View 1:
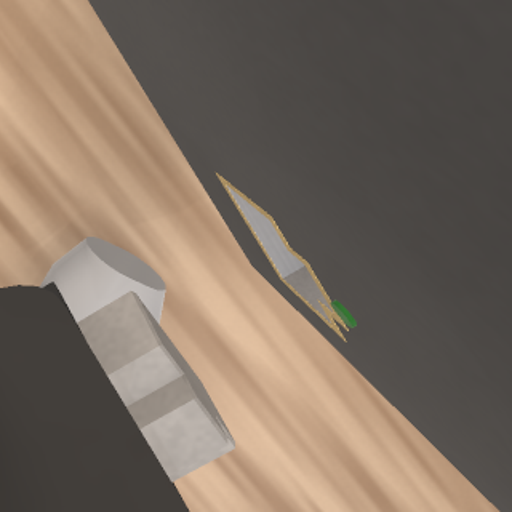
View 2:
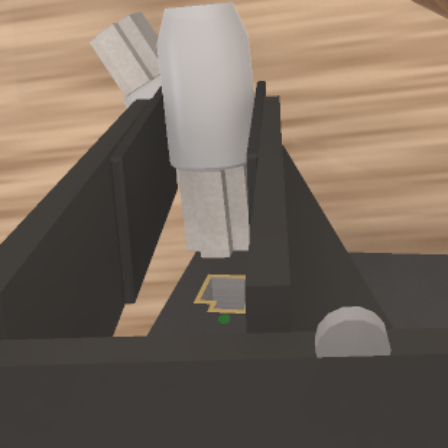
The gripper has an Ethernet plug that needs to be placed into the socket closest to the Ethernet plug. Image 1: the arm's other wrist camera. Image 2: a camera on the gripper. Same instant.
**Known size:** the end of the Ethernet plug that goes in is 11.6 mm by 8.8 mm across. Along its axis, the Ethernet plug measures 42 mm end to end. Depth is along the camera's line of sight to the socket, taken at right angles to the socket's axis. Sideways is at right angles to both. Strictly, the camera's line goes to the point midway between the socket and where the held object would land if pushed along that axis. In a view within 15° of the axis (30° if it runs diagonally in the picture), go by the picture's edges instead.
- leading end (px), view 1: (183, 364)
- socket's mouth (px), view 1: (277, 251)
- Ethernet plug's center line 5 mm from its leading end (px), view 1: (132, 393)
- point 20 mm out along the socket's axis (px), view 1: (89, 361)
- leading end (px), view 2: (224, 242)
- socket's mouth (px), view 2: (236, 289)
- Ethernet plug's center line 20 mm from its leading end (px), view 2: (212, 131)
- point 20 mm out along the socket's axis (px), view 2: (228, 189)
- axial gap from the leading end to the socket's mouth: 12.7 mm
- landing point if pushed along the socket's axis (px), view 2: (230, 308)
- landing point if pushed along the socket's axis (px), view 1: (317, 286)
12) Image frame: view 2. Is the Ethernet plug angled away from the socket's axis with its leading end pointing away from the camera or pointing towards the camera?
towards
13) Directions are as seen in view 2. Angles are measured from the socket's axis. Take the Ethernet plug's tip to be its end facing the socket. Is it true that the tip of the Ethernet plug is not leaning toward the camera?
No
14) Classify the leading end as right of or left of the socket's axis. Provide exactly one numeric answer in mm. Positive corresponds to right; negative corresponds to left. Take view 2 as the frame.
-1.5
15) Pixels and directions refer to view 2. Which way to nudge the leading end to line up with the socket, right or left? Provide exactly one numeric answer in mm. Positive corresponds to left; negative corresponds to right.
-1.5
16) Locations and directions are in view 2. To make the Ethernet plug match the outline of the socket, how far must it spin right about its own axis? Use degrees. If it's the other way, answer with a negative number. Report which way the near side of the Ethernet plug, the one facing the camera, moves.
0
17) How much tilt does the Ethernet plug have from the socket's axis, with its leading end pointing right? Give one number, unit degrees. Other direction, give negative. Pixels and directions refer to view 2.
+2
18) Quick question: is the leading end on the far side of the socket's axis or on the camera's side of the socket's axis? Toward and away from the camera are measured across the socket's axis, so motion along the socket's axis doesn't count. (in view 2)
camera's side
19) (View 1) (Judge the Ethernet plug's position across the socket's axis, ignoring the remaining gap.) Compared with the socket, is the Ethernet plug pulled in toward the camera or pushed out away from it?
Pulled in
